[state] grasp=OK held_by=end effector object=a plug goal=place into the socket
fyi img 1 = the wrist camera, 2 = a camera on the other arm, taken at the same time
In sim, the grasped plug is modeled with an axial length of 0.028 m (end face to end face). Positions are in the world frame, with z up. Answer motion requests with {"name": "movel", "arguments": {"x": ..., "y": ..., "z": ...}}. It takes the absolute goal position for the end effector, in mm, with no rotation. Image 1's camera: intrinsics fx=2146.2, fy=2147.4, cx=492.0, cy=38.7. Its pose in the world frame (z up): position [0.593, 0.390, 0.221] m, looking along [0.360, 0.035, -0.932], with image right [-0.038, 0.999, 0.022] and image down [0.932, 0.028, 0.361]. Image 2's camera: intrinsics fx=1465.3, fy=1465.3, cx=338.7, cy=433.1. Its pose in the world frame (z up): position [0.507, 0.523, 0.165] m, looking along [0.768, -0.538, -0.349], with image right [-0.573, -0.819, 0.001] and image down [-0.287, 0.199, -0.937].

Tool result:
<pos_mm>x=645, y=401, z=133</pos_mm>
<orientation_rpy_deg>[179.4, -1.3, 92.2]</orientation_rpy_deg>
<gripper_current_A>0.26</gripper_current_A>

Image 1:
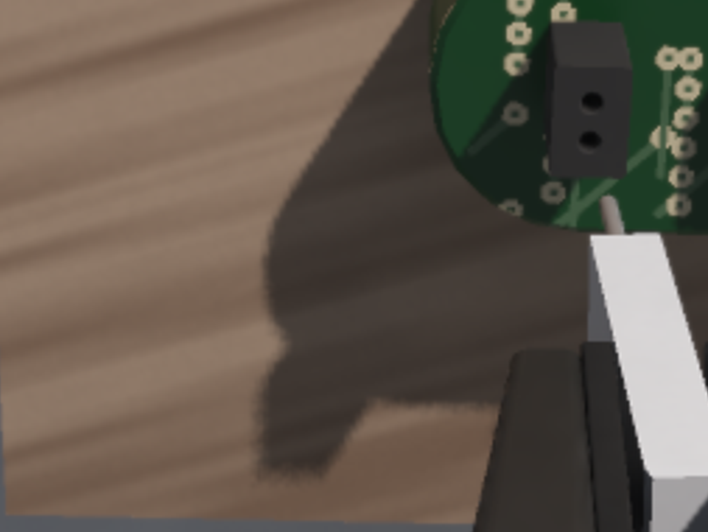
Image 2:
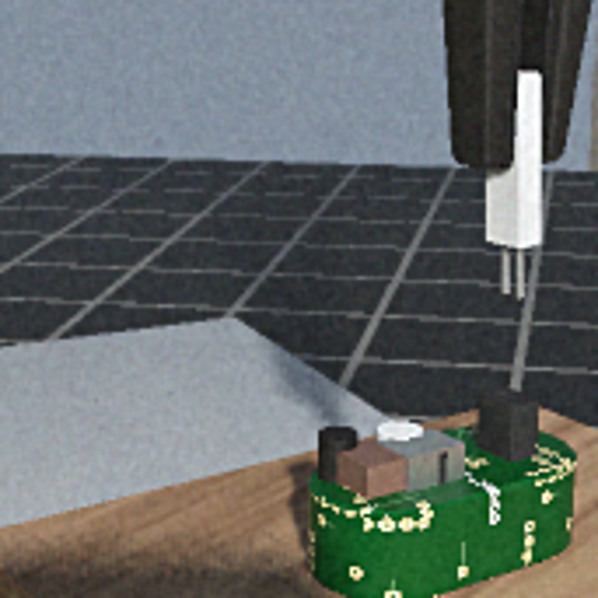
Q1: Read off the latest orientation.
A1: [179.4, -1.3, 92.2]

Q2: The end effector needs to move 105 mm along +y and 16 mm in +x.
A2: {"name": "movel", "arguments": {"x": 661, "y": 506, "z": 133}}
